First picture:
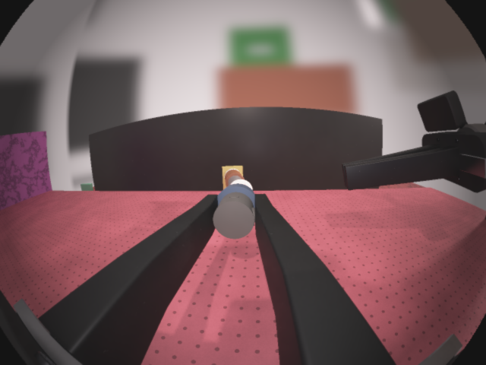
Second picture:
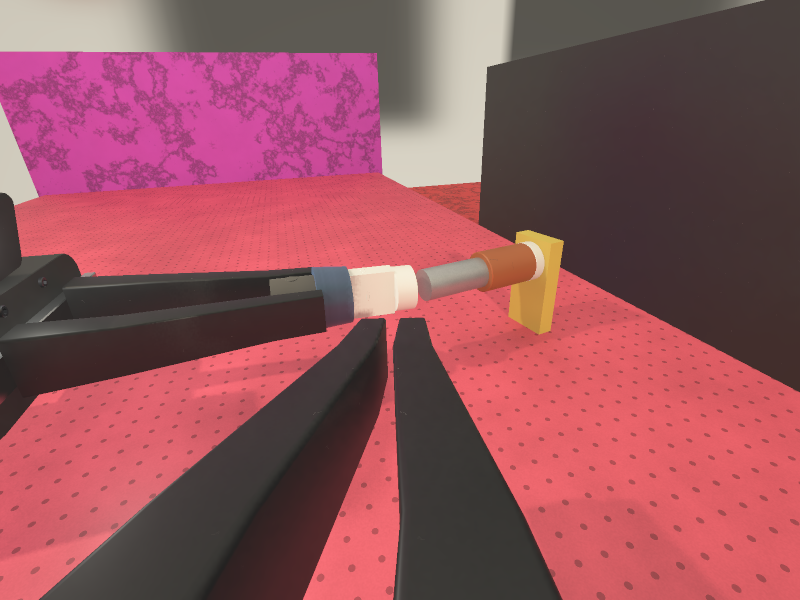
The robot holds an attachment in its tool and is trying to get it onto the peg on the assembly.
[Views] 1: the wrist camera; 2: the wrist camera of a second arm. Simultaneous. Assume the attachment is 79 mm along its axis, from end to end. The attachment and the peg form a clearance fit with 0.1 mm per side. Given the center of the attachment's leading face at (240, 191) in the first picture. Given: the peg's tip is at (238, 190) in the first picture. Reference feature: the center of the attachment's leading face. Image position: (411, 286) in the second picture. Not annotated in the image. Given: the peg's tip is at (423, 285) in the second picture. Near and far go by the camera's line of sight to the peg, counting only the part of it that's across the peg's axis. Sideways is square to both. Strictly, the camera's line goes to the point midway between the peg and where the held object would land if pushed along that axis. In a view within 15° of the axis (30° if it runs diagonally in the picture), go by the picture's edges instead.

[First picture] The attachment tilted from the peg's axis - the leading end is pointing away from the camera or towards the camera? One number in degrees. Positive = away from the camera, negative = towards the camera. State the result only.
5
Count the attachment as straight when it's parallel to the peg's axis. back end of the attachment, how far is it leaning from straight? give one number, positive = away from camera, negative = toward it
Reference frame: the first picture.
-5°
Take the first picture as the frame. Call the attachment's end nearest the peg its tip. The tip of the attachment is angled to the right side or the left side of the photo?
It is angled to the right side.
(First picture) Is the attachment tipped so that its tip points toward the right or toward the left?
Its tip points toward the right.
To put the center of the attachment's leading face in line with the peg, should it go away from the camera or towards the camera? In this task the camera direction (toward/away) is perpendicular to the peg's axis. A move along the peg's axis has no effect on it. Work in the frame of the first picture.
Away
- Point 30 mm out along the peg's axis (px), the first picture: (241, 198)
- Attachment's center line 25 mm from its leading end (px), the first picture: (239, 197)
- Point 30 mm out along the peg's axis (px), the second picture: (378, 295)
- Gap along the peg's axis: 9.1 mm
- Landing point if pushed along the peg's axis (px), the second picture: (424, 283)
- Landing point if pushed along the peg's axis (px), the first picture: (239, 189)
